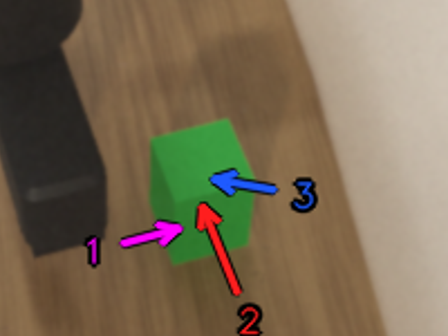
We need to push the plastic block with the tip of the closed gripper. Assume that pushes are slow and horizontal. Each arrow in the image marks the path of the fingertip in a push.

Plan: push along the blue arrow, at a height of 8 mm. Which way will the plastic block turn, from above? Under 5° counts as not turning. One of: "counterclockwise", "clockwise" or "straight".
counterclockwise
